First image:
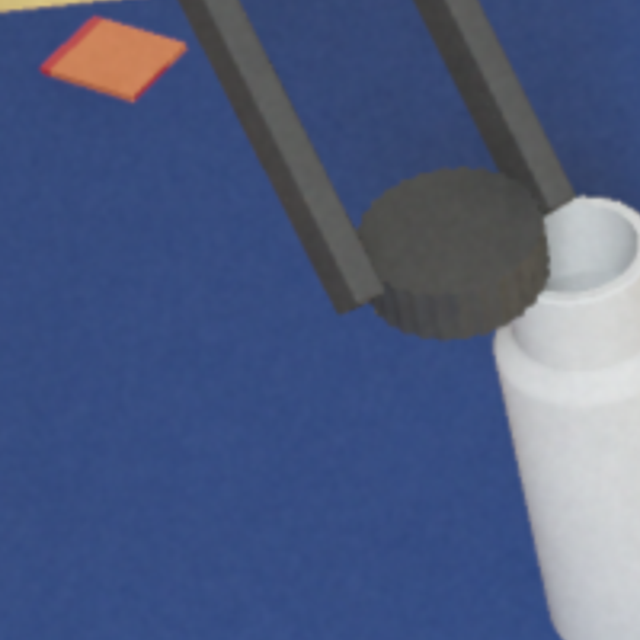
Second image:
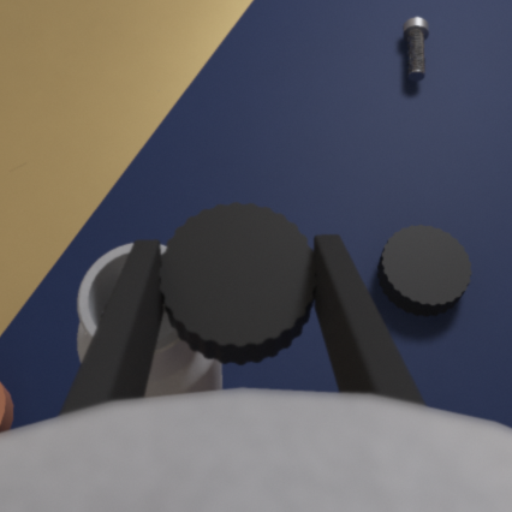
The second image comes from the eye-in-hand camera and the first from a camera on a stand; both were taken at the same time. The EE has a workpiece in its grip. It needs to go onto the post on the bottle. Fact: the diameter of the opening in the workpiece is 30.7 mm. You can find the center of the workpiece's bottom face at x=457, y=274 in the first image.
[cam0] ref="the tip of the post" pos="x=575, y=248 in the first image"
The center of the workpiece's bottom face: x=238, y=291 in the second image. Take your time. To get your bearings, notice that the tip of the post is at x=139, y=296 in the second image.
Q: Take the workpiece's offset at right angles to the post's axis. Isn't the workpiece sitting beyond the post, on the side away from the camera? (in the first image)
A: No

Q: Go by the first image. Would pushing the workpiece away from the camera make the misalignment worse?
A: No

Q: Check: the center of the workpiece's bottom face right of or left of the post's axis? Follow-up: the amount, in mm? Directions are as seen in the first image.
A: left, 22 mm

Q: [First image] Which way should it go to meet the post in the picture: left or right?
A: Right
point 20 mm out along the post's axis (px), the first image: x=561, y=169
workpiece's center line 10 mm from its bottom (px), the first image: x=450, y=235
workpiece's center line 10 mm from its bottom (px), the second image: x=237, y=272
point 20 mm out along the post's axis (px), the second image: x=129, y=258
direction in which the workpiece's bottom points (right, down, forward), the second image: [0.02, 0.56, 0.83]
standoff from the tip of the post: 6 mm
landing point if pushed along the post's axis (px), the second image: x=238, y=302
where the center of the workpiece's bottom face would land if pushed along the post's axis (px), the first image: x=462, y=297
